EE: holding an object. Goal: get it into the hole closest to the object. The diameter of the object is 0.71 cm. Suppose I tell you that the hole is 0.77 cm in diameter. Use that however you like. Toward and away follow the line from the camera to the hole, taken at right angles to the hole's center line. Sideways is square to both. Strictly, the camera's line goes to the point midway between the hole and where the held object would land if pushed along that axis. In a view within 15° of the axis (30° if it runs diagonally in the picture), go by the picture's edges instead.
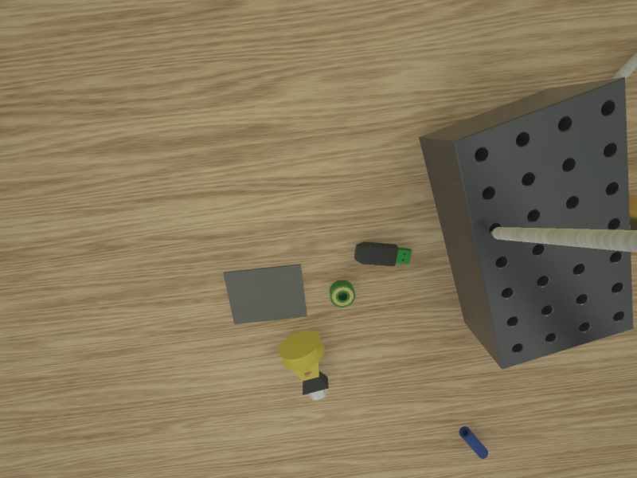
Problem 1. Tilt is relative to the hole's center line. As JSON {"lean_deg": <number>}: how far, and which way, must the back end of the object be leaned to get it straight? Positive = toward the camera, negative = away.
{"lean_deg": -11.3}

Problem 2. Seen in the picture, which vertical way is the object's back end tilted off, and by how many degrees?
Up, 12.6°

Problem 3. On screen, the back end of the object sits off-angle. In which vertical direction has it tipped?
Up

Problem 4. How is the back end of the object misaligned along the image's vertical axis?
Tilted up

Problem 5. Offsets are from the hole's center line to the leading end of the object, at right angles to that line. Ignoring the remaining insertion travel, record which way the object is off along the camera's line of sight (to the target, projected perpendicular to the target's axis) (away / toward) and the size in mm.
Toward, 2.4 mm

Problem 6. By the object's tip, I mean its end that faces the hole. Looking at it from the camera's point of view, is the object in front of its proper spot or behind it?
front

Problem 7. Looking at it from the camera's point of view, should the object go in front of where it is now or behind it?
behind

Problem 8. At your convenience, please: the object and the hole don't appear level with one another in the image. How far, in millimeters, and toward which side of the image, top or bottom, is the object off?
Toward the bottom, 3.3 mm
